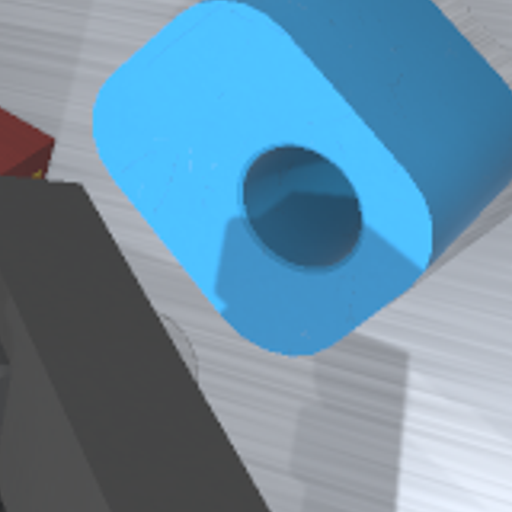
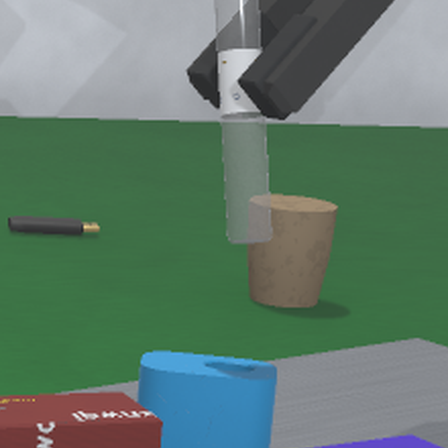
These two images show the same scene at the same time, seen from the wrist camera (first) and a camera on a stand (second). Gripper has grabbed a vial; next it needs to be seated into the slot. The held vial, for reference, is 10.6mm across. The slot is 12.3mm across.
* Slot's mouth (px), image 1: (299, 208)
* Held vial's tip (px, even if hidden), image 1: (145, 366)
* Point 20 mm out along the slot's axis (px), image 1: (223, 272)
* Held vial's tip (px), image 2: (249, 241)
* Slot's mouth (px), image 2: (229, 365)
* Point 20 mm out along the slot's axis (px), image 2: (237, 285)
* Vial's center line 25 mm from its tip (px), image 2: (244, 137)
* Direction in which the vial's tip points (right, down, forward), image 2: [0.05, 1.00, -0.06]
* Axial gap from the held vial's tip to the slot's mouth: 31.8 mm
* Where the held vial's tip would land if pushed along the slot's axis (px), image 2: (236, 370)
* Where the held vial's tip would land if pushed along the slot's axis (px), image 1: (274, 254)
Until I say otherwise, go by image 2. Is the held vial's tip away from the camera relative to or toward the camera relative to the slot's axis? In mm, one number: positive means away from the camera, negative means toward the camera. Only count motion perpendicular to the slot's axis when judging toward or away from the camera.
-5.6
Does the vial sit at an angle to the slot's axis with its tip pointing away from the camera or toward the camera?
Toward
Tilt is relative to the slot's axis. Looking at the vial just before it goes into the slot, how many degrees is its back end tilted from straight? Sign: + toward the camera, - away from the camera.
-13°
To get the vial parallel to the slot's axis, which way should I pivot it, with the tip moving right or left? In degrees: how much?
9 degrees left
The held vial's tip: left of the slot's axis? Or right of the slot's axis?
Right
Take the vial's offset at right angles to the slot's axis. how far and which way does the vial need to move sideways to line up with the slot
1.9 mm left
